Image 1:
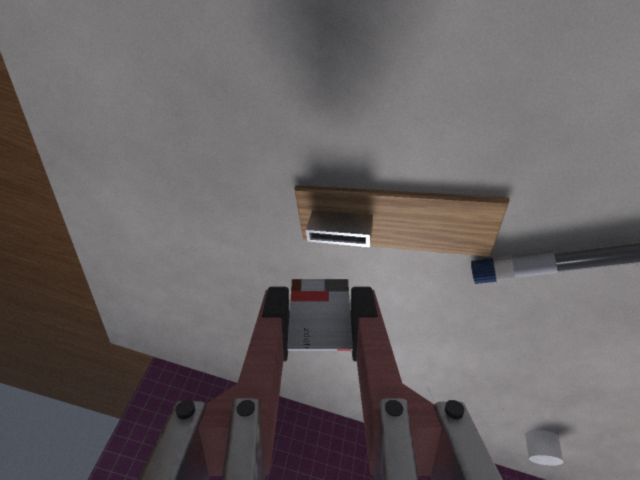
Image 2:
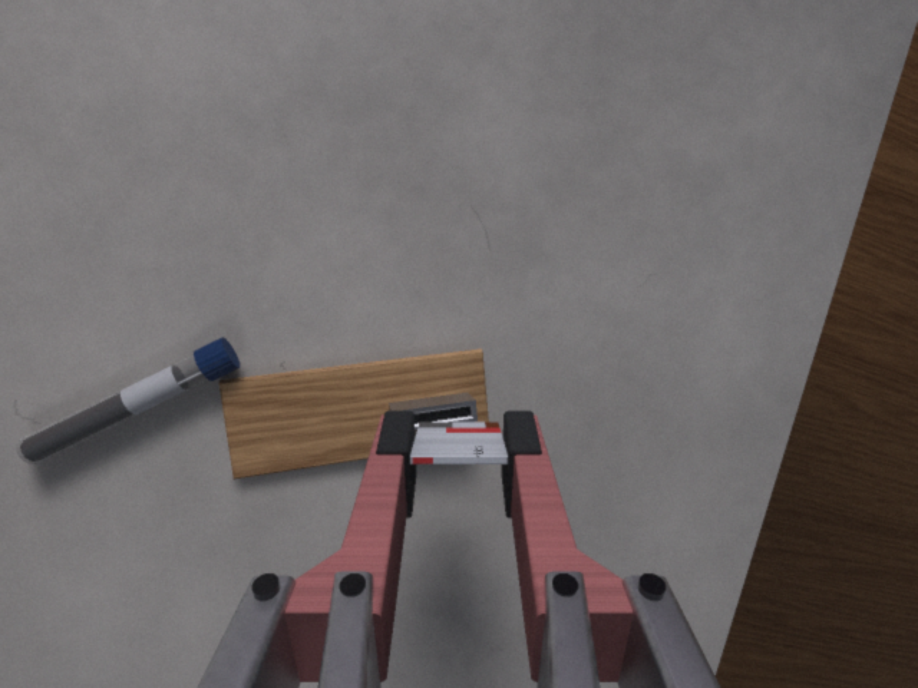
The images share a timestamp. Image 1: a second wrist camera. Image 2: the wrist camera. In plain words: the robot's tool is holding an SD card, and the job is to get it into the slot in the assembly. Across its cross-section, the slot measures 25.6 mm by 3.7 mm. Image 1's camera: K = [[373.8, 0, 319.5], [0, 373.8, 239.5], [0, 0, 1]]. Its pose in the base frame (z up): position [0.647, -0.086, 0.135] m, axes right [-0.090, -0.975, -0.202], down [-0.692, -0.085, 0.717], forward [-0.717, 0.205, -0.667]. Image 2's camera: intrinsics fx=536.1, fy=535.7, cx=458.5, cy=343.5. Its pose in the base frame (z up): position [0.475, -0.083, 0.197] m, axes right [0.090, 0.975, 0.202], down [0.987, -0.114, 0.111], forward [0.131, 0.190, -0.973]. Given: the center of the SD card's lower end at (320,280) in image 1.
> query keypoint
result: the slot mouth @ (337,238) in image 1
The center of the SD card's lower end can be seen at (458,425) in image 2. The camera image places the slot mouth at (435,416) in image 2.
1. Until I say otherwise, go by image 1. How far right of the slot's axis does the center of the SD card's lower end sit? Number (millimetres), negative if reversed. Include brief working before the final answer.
Leading end at (320,280), slot at (337,238)
Gap along the axis ≈ 23.1 mm
Pushed straight in, it lands at (329,241)
Its miss has a component of 6.7 px left
Scale that way ≈ 2.15 px/mm
Offset = 6.7 / 2.15 = 3.1 mm
Answer: -3.1
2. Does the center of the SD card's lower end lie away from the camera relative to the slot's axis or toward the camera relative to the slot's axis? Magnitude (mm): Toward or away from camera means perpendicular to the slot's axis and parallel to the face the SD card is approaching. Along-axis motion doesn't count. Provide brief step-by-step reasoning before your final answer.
Image 1: leading end at (320,280), slot at (337,238)
Image 2: leading end at (458,425), slot at (435,416)
Let g be the gap along the axis, d the offset away from image 1's camera, and s the offset to the right in image 1
s ≈ -3.1 mm
In image 1 it looks 19.2 mm out along the axis: 0.73 g + 0.68 d + 0.01 s = 19.2
In image 2 it looks 6.2 mm out along the axis: 0.29 g - 0.73 d - 0.61 s = 6.2
Solving: g = 23.2 mm, d = 3.3 mm
Answer: away, 3.3 mm
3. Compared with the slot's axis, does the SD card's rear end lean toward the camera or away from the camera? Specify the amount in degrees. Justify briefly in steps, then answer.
If it were straight, the SD card would be seen about 54° from end-on
It's seen about 53° from end-on
Its rear end leans 54 - 53 = 1° toward the camera, so its leading end points away from the camera
Answer: toward, 1°
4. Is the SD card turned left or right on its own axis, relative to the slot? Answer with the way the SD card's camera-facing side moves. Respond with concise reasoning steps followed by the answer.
Across its leading end, its midline runs from (291,280) to (348,280)
Matched to the slot, that would run from (292,281) to (348,278)
So it's rolled about 5° right
Answer: right
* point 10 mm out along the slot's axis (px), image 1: (333,254)
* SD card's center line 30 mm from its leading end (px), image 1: (320,345)
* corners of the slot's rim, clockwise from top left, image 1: (310,233), (365,238), (365,243), (311,238)
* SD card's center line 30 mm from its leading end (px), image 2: (458,457)
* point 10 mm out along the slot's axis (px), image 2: (440,424)
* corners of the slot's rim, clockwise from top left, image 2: (398,416), (470,406), (471,416), (399,427)
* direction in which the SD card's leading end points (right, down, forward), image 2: [0.00, -0.12, 0.99]
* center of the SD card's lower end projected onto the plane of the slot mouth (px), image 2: (445,408)
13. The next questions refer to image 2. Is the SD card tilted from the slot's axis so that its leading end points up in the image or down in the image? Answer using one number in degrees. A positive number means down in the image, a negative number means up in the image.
0
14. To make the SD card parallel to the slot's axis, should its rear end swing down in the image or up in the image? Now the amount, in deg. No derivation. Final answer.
0°
